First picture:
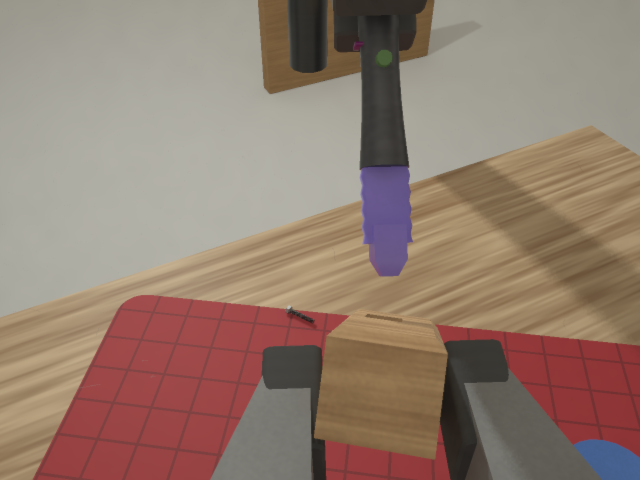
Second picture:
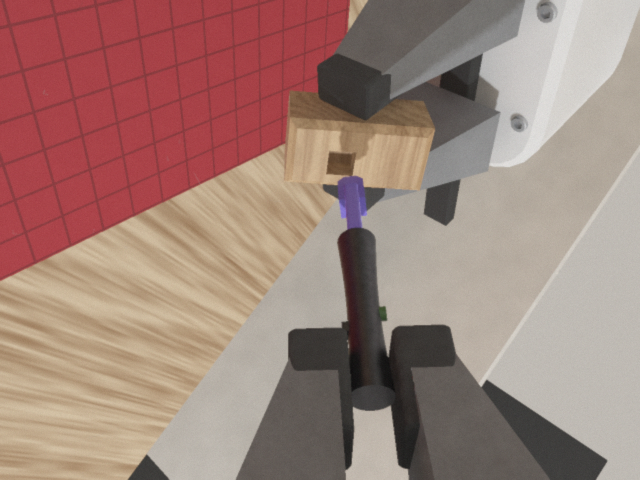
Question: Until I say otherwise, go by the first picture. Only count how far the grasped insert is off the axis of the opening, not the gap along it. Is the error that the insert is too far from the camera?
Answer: No
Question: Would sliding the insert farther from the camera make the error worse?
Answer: No
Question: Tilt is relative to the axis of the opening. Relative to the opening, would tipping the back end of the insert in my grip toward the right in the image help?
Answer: Yes
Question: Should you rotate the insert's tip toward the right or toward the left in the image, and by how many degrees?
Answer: Toward the left, 9°
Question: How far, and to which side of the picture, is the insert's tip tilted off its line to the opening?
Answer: 9° to the right
